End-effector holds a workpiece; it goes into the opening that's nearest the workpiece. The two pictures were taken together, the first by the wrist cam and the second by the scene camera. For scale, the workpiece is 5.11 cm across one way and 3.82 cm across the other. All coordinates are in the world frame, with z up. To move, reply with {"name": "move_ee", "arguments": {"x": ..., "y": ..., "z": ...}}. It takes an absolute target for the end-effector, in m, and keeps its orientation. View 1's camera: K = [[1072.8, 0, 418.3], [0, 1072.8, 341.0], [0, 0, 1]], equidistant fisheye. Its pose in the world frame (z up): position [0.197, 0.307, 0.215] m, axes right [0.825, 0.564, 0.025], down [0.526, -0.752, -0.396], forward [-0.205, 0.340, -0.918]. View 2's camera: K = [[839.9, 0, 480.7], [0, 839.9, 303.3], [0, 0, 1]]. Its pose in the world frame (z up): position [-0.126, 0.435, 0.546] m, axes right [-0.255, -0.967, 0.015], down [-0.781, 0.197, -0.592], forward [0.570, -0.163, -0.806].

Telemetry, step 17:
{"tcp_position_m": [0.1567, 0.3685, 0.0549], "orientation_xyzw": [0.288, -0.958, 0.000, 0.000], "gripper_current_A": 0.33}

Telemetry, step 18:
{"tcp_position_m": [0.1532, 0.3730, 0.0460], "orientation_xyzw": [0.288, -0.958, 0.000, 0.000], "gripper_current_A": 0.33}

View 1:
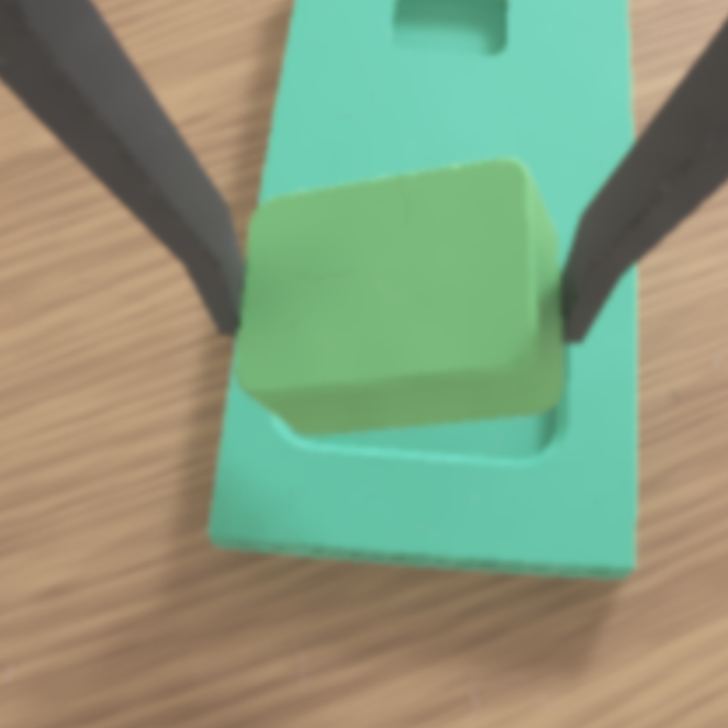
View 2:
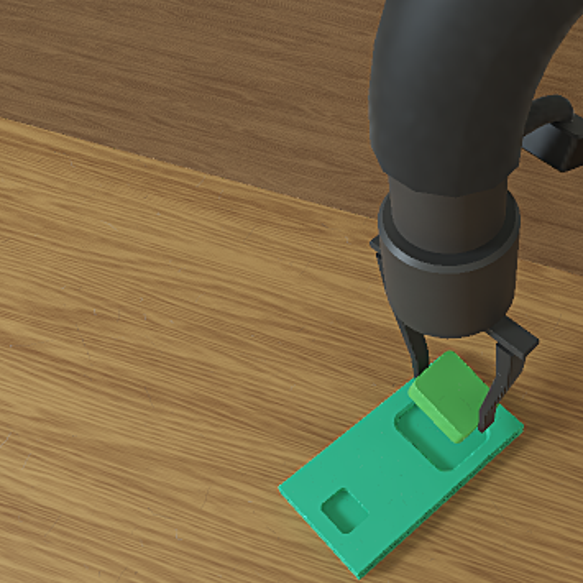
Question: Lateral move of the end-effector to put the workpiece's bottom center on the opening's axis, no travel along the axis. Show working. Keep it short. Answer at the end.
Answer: Now at [0.1532, 0.3730, 0.0460]
Move by [-0.0037, 0.0073, 0.0000]
x: 0.1532 - 0.0037 = 0.1495
y: 0.3730 + 0.0073 = 0.3803
z: 0.0460 + 0.0000 = 0.0460
Answer: {"name": "move_ee", "arguments": {"x": 0.1495, "y": 0.3803, "z": 0.0460}}
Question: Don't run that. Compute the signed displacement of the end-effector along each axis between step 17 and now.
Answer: [-0.0035, 0.0045, -0.0089]
